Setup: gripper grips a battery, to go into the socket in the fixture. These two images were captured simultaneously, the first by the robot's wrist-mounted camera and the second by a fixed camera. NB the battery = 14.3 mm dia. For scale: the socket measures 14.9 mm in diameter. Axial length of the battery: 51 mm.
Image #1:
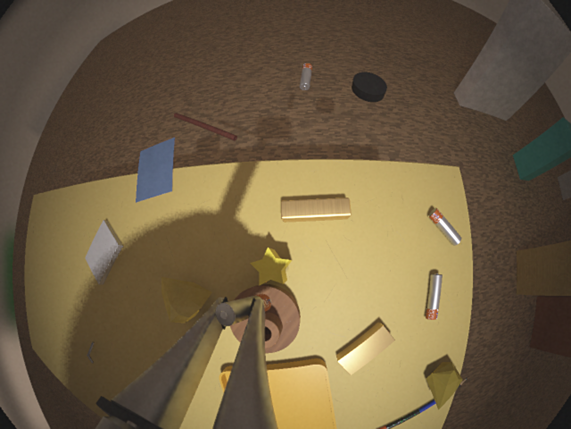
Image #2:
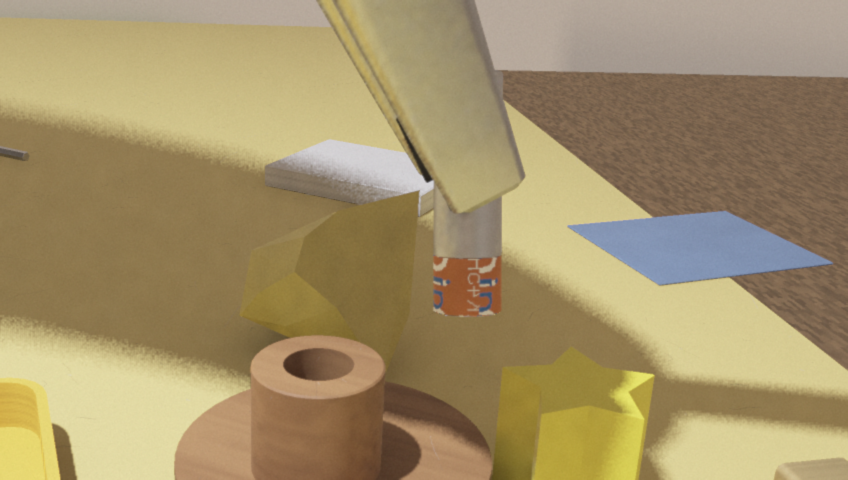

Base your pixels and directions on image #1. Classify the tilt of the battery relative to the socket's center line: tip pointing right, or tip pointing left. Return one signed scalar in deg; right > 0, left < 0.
15

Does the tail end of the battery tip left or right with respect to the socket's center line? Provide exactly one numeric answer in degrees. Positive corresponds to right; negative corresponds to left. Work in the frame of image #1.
-15

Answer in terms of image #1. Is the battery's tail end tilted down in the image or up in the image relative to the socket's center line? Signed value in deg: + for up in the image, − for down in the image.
0

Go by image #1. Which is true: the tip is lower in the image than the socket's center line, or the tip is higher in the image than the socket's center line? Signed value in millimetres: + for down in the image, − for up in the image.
-31

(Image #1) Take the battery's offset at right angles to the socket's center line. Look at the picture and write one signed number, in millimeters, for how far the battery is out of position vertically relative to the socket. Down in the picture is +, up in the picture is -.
-31 mm

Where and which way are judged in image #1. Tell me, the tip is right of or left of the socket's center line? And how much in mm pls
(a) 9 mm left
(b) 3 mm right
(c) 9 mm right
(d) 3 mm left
b
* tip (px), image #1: (263, 302)
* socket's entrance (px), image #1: (263, 333)
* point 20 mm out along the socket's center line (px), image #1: (257, 341)
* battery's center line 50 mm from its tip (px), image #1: (224, 314)
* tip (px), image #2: (467, 311)
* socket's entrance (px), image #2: (318, 364)
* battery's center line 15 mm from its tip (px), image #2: (467, 240)
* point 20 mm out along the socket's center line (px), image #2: (320, 275)
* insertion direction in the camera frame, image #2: [-0.06, 0.94, 0.34]
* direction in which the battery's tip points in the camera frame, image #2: [0.00, 1.00, 0.09]
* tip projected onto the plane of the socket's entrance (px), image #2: (463, 362)
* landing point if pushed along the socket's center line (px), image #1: (266, 300)

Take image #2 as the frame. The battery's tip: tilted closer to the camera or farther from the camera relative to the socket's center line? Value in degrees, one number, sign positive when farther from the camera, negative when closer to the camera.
-15

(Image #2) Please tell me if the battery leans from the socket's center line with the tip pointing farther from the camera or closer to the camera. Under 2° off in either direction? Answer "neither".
closer
